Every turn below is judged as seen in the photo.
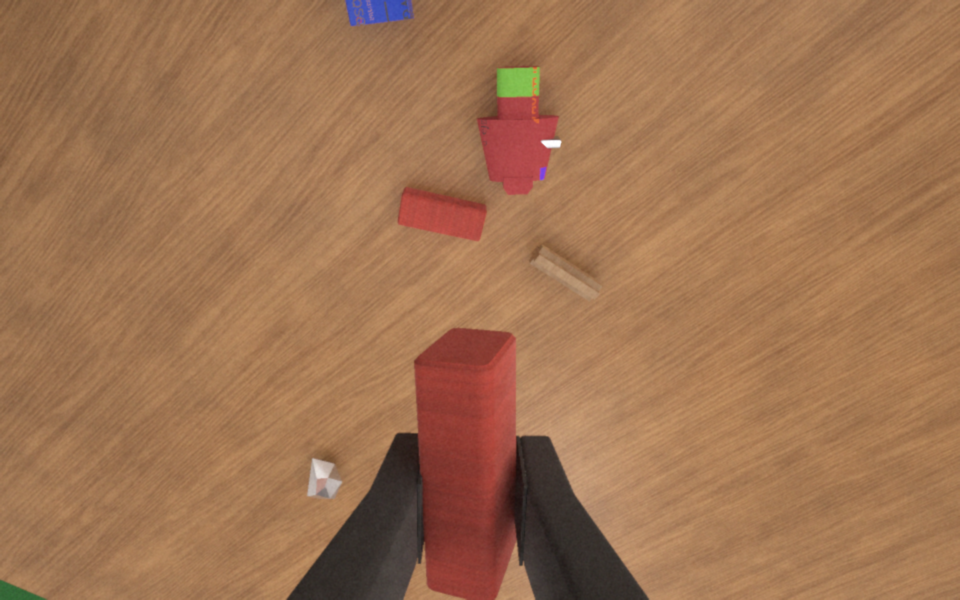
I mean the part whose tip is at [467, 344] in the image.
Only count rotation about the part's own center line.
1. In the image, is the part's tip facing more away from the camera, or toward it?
toward
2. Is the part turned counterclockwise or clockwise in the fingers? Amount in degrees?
18 deg clockwise
